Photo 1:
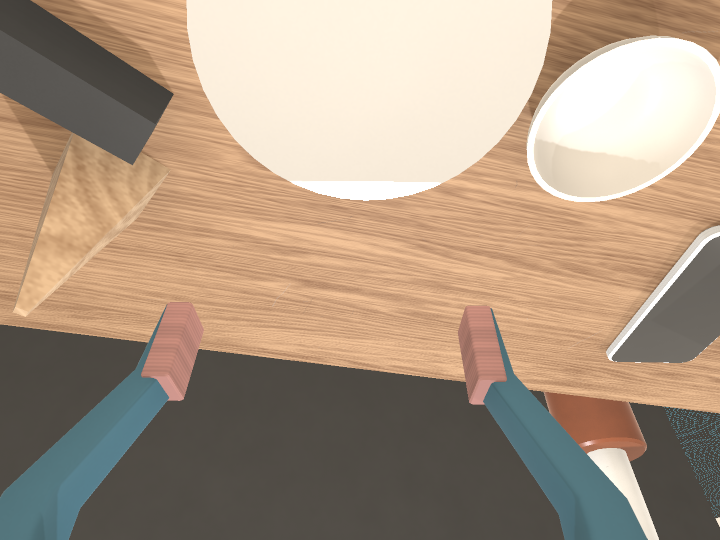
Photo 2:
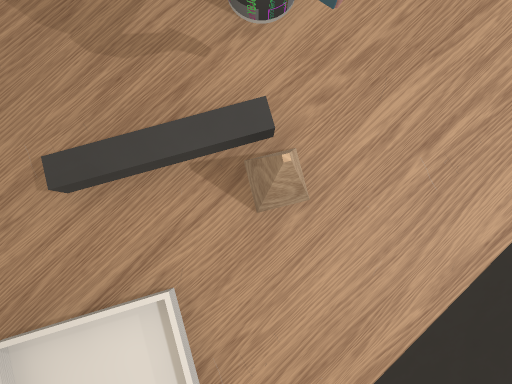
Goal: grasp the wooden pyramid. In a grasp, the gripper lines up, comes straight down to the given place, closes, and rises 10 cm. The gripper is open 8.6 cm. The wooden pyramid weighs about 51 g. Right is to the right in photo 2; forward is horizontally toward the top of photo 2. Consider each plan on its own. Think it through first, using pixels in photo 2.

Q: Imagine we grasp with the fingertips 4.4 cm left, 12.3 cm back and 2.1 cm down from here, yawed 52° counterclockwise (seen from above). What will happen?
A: Open fingertips: [271, 86] and [317, 221]
Their height above the table: 10.0 cm
Way in: clear.
Between the pads: nothing. They close 0.2 cm short of it.
Answer: The fingers miss it, and close on air.

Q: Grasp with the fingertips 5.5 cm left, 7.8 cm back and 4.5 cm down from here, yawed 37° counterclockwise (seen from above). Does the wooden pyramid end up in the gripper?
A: Open fingertips: [269, 36] and [276, 158]
Their height above the table: 7.6 cm
Way in: a finger hits the wooden pyramid at [283, 162].
Answer: No.

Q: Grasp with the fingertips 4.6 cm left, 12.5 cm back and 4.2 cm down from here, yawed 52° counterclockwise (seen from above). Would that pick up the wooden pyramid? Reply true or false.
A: Open fingertips: [267, 102] and [308, 225]
Their height above the table: 7.9 cm
Way in: clear.
The fingers overlap it by 1.9 cm from their tips.
Width at the pads: 1.3 cm
Once gripped, the pads press on it about 15° from head-on.
Weight: about 51 g
Center of mass: [278, 175], 0.1 cm horizontally from the middle of where it's gripped
The pads can hold that.
Answer: true
